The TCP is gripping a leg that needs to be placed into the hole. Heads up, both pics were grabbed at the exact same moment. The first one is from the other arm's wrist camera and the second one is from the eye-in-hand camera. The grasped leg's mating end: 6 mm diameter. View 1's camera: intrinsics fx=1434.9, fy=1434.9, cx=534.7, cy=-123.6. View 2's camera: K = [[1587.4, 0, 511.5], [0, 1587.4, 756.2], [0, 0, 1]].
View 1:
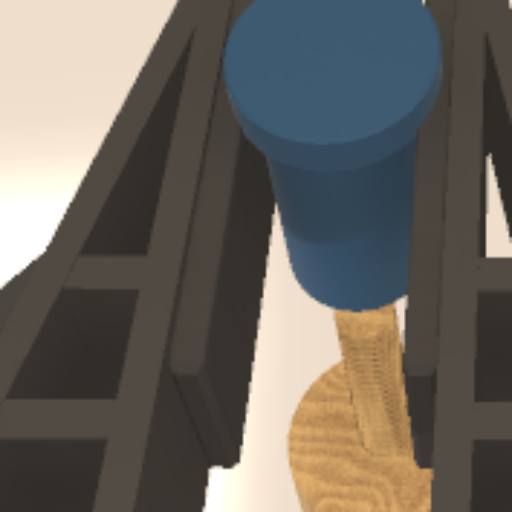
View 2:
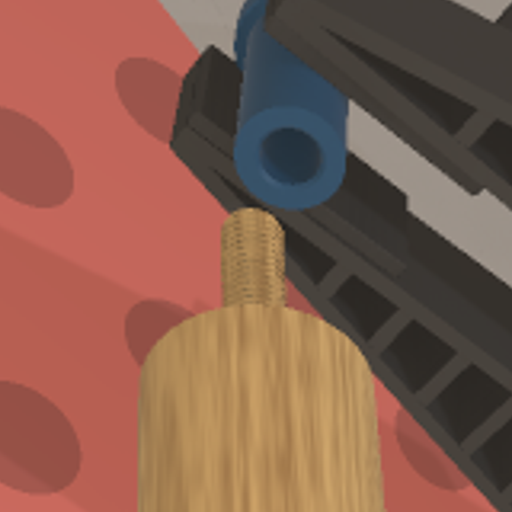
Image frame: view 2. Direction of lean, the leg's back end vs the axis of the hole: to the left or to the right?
Right
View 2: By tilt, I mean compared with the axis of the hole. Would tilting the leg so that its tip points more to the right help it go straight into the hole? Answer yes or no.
yes
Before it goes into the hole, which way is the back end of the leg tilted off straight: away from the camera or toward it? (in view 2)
The back end is tilted 6° away from the camera.
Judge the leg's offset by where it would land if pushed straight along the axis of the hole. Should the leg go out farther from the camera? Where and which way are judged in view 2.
Yes
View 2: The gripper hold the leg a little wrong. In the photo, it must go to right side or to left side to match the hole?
Right side
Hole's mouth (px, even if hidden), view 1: (361, 244)
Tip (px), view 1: (364, 310)
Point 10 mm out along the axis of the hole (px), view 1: (370, 302)
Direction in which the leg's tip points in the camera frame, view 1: [-0.03, -0.78, -0.63]
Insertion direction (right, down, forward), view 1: [0.01, -0.69, -0.73]
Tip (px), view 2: (251, 232)
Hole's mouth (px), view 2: (290, 159)
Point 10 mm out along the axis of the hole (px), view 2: (285, 211)
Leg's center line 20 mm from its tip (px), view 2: (257, 381)
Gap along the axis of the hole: 20.6 mm
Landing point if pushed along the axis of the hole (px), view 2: (263, 121)
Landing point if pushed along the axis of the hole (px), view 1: (346, 194)
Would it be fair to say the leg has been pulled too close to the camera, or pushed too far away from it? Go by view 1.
pushed
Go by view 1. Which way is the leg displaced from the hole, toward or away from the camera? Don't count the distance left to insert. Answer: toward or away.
away
